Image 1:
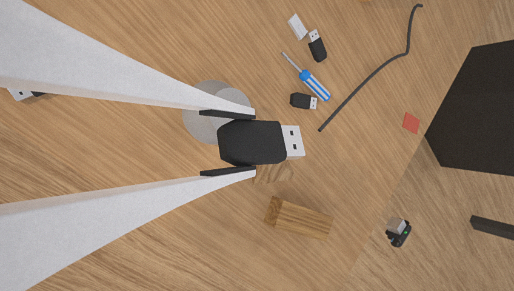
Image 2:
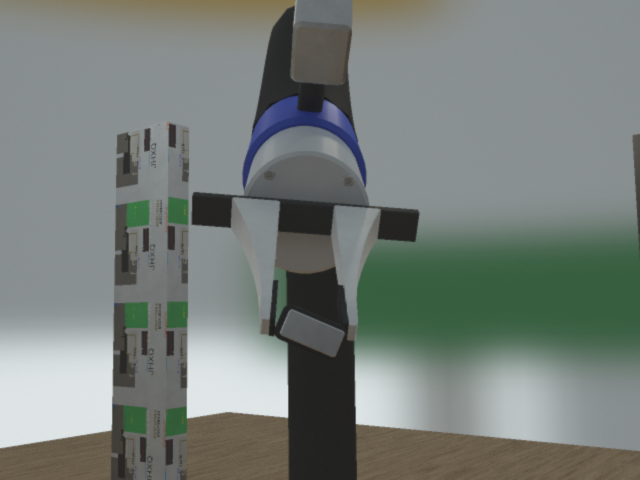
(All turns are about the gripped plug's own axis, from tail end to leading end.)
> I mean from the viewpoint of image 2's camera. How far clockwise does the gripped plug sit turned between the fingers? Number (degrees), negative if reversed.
19

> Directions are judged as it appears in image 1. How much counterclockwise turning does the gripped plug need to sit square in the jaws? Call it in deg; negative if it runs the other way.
-19

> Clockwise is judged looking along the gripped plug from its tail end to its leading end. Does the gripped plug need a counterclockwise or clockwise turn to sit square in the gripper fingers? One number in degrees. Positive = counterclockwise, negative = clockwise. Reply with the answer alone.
-19

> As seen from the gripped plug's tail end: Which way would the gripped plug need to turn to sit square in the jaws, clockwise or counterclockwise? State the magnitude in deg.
clockwise, 19°

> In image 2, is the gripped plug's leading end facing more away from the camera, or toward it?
toward
